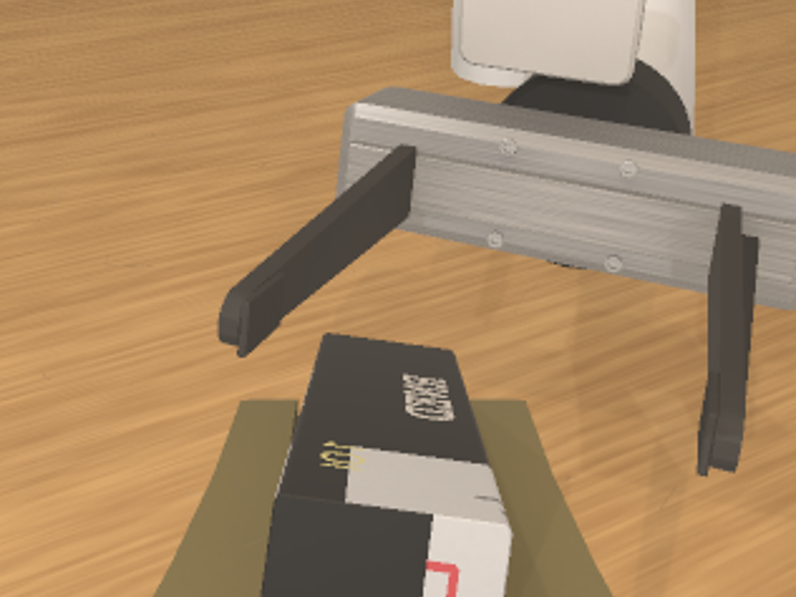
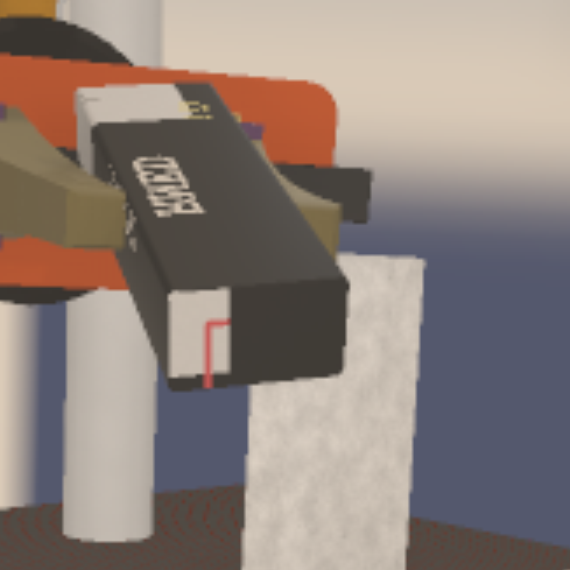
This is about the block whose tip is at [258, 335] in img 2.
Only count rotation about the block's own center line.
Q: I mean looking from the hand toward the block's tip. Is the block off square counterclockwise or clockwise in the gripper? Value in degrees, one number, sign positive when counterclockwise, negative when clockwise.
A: -8

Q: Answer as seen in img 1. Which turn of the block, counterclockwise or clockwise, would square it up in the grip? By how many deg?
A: 8° counterclockwise

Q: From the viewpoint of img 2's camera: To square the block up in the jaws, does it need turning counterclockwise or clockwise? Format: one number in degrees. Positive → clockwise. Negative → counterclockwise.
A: 8
